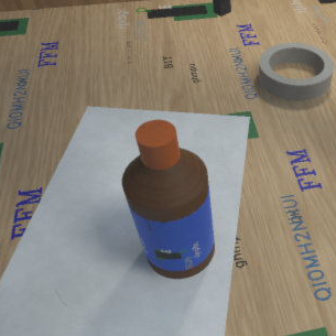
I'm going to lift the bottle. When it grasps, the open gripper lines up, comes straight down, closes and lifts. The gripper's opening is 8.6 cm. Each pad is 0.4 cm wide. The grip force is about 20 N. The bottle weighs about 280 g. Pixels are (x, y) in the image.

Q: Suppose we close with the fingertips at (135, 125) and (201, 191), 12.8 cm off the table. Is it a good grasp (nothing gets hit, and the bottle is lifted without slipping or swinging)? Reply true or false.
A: true
